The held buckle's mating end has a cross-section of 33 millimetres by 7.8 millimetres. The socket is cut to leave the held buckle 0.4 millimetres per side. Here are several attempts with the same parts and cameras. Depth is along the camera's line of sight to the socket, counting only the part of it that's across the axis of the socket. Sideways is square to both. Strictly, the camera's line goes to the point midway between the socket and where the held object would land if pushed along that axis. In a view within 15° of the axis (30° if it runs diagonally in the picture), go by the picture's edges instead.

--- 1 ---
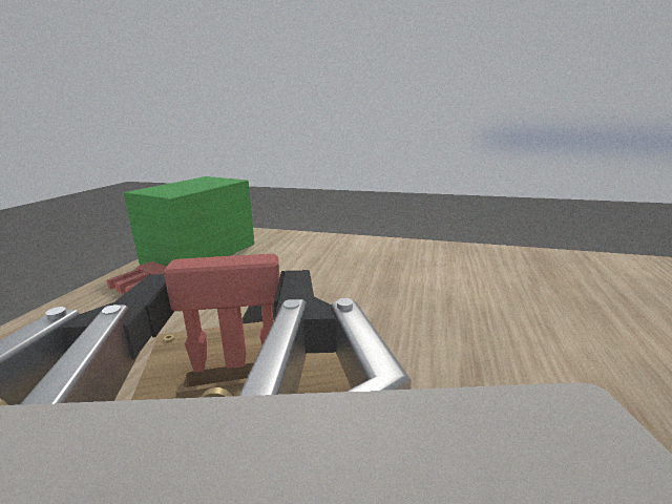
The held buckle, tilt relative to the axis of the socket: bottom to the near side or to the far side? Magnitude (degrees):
0 degrees
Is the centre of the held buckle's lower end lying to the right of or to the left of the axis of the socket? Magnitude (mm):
Right, 2 mm
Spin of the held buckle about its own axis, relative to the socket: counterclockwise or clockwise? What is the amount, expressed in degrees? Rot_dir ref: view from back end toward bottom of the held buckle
Clockwise, 5 degrees
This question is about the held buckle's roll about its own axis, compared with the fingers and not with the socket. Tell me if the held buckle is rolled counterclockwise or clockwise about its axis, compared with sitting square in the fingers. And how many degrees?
Counterclockwise, 5 degrees
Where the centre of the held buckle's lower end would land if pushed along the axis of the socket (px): x=237, y=366

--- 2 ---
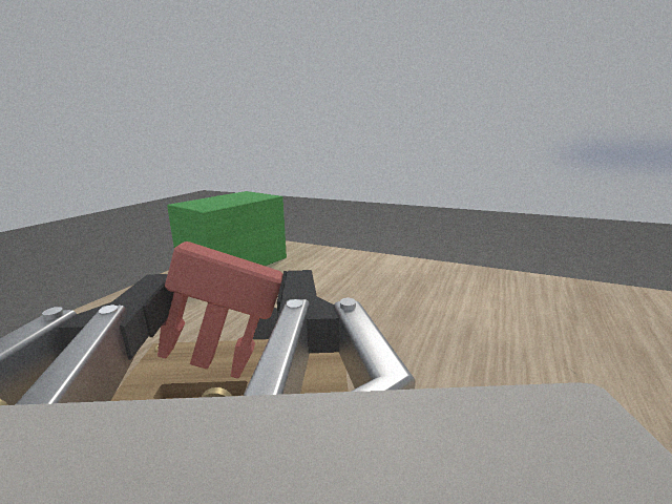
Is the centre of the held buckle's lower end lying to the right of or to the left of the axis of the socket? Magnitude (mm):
Right, 2 mm
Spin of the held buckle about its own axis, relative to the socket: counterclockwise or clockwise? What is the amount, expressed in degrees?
0 degrees
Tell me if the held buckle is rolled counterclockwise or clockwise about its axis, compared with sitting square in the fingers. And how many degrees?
Counterclockwise, 1 degree
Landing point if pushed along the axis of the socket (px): x=206, y=391

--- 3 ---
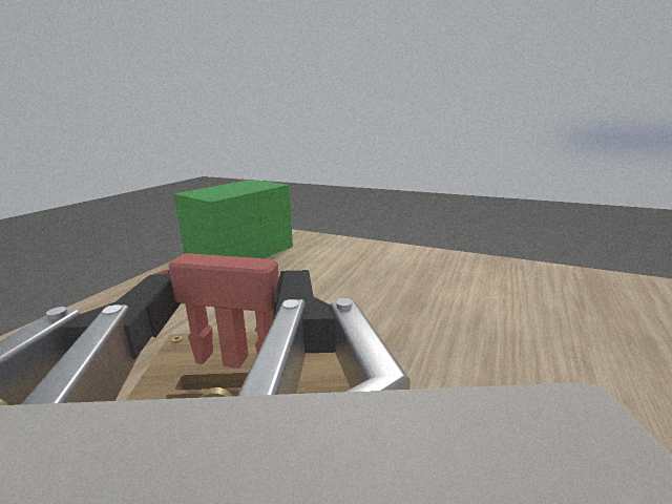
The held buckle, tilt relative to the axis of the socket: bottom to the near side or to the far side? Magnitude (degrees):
0 degrees
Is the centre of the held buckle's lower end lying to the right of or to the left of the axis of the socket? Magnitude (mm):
Right, 6 mm
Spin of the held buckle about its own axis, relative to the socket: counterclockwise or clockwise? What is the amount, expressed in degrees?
Clockwise, 14 degrees
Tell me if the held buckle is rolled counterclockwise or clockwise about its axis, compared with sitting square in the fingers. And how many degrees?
Clockwise, 14 degrees
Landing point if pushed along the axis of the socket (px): x=238, y=380

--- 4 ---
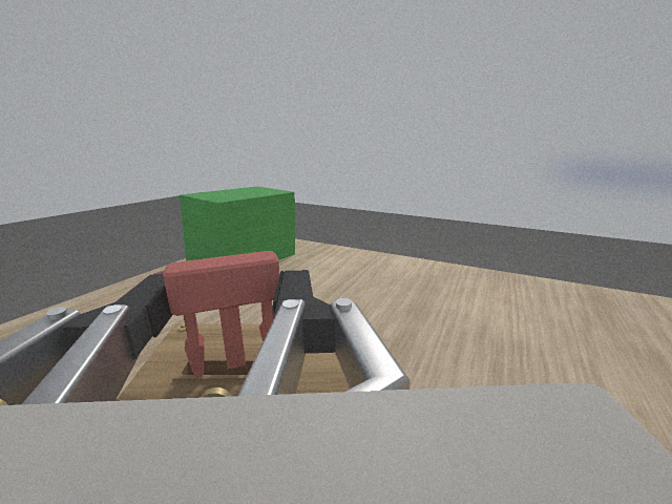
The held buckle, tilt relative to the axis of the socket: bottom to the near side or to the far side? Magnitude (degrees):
Far side, 3 degrees
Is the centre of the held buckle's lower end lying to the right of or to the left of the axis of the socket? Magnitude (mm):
Right, 2 mm
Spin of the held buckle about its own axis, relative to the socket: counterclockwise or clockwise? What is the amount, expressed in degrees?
Counterclockwise, 16 degrees
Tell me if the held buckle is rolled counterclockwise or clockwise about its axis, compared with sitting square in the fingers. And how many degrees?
Counterclockwise, 16 degrees
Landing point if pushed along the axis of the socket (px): x=236, y=364

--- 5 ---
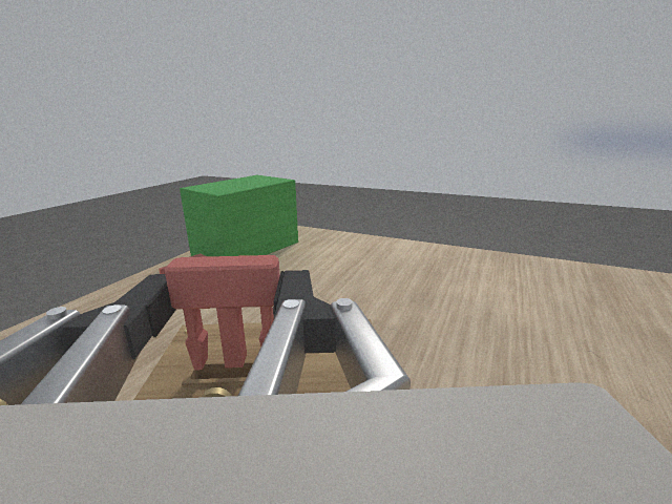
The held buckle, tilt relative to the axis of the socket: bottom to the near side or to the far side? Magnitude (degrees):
0 degrees
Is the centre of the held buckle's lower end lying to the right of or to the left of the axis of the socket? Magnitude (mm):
0 mm
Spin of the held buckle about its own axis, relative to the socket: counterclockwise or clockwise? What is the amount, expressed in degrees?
0 degrees
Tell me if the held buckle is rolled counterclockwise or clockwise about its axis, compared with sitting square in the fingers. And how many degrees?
0 degrees
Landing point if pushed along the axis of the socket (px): x=237, y=370

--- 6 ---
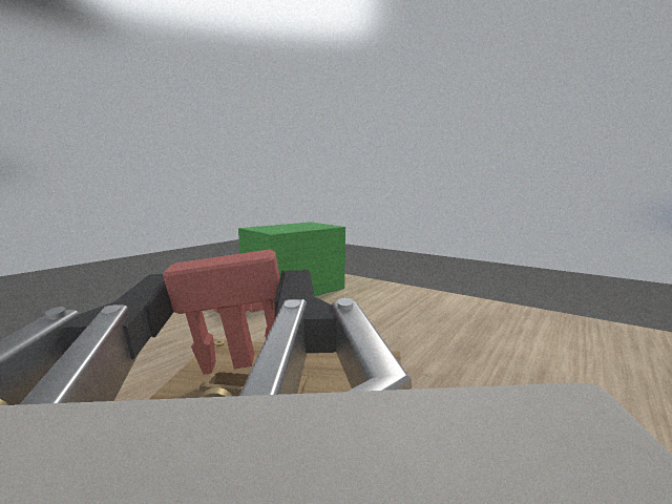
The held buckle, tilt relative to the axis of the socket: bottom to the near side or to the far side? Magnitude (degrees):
Far side, 6 degrees
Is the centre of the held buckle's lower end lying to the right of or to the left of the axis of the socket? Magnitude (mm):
Left, 3 mm
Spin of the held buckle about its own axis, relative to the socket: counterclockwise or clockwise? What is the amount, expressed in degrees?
Counterclockwise, 12 degrees
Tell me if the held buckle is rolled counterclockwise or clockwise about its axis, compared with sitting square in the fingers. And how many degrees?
Counterclockwise, 3 degrees
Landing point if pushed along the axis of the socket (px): x=245, y=380

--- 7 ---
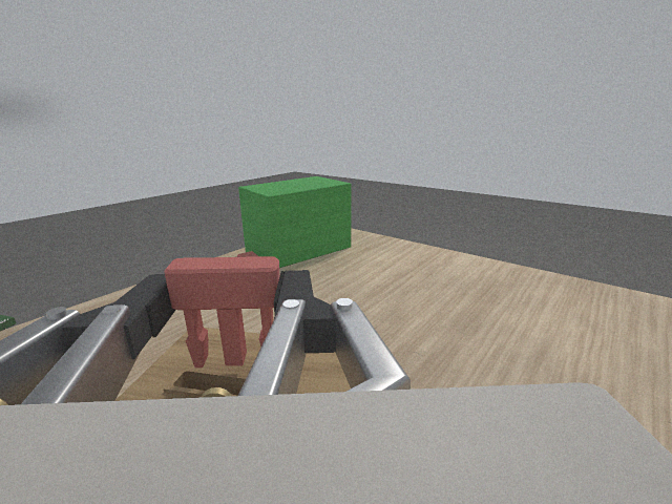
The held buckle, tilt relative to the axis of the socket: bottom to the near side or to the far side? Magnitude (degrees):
Far side, 3 degrees
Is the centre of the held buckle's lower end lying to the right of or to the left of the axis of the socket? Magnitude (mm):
Right, 7 mm
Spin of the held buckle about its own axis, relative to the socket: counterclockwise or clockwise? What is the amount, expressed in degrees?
Counterclockwise, 14 degrees
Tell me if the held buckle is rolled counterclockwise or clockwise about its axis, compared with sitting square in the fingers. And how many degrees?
0 degrees
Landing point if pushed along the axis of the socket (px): x=238, y=372

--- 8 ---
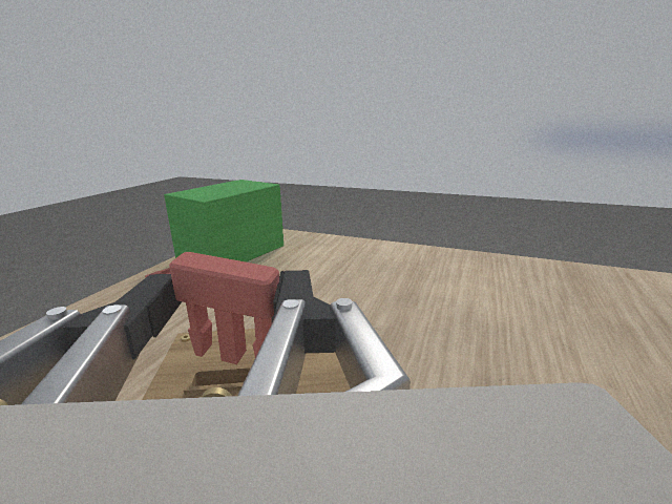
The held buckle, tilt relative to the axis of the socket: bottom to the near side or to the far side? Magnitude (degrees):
Far side, 8 degrees
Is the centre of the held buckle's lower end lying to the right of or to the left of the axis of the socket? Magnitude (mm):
0 mm
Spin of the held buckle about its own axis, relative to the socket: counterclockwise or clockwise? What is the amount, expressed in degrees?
Clockwise, 20 degrees
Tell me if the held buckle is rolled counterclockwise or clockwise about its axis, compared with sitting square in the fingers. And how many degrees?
Clockwise, 17 degrees
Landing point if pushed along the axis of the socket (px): x=236, y=375
